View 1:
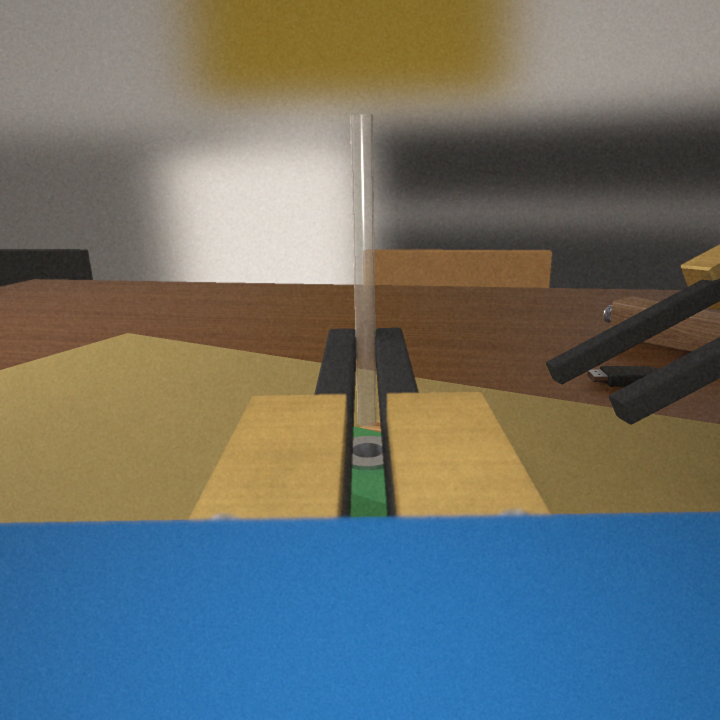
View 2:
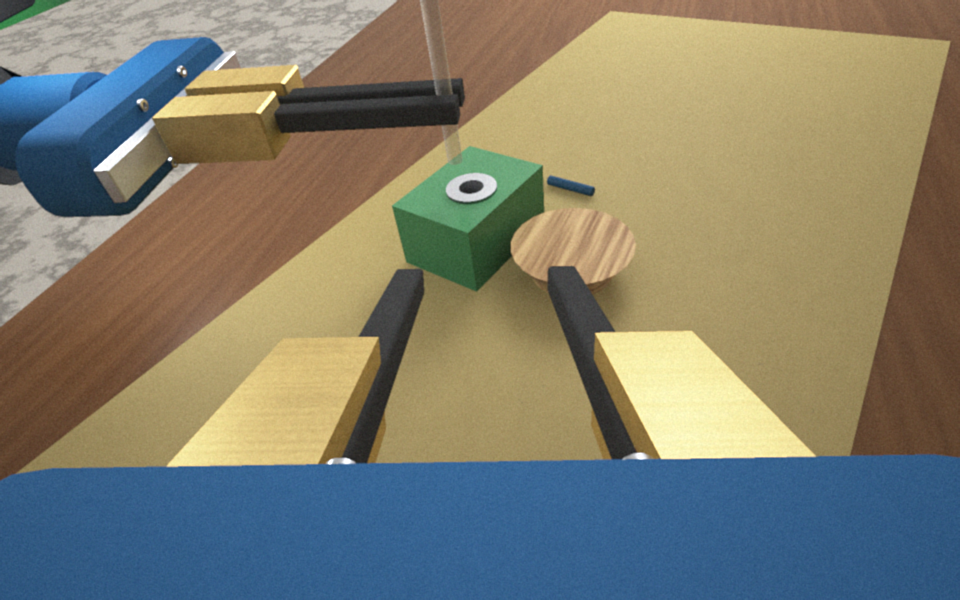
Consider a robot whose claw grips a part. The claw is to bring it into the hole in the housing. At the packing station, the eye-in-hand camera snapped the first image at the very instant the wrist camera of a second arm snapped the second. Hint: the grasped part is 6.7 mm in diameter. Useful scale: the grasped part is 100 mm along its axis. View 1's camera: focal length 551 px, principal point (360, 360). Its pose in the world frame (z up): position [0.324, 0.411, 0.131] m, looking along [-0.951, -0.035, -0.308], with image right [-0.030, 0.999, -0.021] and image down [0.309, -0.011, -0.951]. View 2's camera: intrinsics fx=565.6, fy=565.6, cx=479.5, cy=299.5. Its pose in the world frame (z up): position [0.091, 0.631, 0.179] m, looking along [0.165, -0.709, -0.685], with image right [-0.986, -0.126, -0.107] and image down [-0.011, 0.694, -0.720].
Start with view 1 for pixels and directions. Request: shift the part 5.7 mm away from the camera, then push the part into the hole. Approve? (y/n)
Yes. It's already straight, so go ahead.
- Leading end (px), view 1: (367, 422)
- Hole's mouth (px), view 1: (367, 450)
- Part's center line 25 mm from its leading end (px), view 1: (365, 355)
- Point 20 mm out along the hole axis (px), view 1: (366, 400)
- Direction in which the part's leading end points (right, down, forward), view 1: [0.02, 0.95, 0.32]
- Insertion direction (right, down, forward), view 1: [0.02, 0.95, 0.31]
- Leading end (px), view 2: (455, 161)
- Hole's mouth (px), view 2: (471, 186)
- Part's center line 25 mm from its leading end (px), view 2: (446, 108)
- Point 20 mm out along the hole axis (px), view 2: (465, 148)
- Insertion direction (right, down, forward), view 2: [0.11, 0.72, 0.69]
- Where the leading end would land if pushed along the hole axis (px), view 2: (459, 187)
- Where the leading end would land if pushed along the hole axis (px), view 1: (367, 457)

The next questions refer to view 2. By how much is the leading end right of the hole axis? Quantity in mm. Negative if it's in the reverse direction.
-5.6

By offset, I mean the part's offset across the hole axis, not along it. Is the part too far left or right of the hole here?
left
